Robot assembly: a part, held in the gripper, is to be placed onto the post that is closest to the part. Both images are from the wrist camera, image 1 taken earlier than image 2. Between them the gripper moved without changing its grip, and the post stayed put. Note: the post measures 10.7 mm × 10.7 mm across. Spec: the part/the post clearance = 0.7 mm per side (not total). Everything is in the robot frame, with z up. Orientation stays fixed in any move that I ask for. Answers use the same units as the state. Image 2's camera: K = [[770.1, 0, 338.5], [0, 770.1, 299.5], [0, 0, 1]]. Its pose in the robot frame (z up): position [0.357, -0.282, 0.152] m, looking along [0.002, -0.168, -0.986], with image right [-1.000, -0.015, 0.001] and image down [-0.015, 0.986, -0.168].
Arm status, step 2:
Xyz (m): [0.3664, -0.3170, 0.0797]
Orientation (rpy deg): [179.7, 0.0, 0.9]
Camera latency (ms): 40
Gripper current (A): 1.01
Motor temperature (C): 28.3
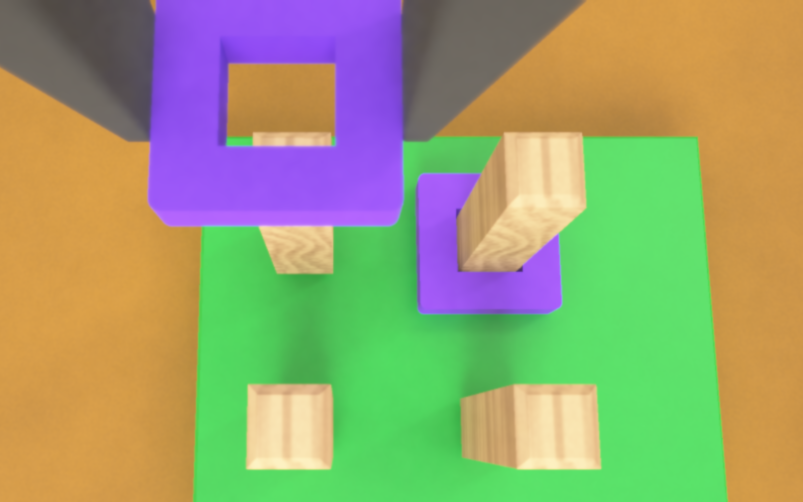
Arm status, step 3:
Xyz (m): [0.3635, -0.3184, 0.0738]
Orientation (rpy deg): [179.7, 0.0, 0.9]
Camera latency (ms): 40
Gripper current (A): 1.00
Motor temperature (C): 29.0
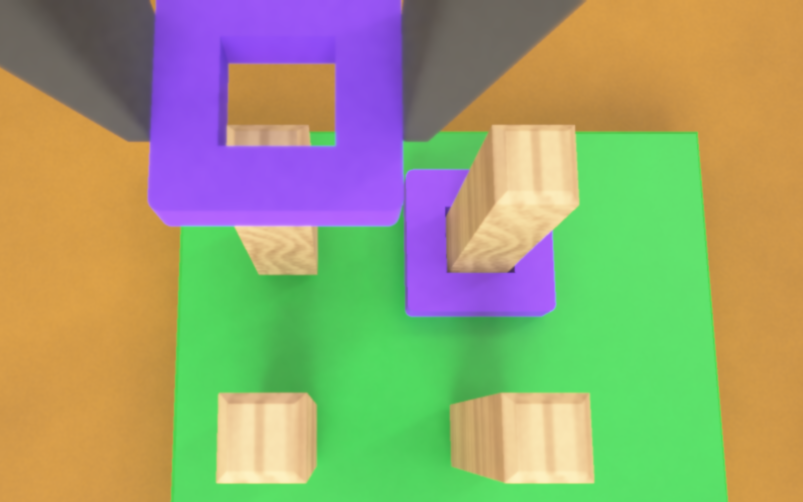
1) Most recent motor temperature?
29.0 C
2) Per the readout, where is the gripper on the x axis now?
0.3635
